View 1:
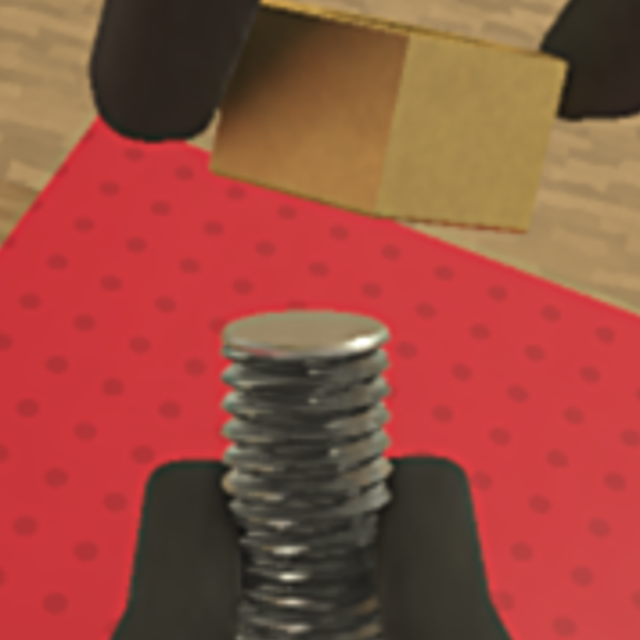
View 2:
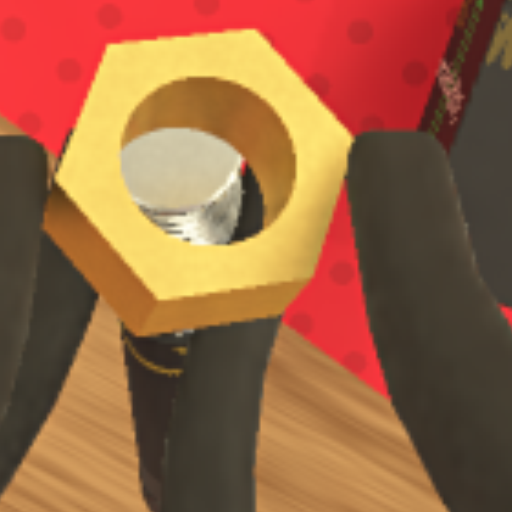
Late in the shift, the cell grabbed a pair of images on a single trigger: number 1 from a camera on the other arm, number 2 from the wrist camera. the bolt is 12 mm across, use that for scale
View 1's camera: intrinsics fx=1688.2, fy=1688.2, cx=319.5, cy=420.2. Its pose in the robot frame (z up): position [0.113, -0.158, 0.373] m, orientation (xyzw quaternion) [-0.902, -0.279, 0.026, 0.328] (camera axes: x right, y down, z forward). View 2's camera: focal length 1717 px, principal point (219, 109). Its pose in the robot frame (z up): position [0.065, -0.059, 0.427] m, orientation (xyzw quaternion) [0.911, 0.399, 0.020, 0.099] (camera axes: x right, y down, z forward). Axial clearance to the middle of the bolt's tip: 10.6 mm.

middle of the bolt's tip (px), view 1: (304, 327)
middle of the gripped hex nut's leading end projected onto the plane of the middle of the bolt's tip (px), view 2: (184, 255)
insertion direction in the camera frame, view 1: [0.01, 0.96, 0.27]
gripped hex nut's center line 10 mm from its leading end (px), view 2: (208, 160)
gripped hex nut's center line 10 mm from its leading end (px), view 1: (397, 29)
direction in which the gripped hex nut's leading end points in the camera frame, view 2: [-0.20, 0.37, 0.91]
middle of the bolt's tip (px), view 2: (173, 148)

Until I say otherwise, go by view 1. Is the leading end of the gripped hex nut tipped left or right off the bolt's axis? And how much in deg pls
12° left

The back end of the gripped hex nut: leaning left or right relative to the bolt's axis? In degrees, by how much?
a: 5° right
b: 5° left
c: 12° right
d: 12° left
c
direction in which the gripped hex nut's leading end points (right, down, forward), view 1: [-0.19, 0.95, 0.26]
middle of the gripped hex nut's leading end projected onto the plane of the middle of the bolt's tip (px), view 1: (366, 357)
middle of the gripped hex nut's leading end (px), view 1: (365, 191)

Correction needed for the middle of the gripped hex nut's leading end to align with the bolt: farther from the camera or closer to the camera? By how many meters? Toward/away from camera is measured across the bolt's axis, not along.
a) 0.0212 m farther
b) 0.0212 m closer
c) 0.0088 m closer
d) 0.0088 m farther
d

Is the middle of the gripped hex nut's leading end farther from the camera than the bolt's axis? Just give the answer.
no
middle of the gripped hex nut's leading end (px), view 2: (182, 205)

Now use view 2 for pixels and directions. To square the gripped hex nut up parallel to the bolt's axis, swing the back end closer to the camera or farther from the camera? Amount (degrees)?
4° farther

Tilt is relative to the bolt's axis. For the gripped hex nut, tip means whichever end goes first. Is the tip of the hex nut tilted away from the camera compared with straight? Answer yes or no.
yes
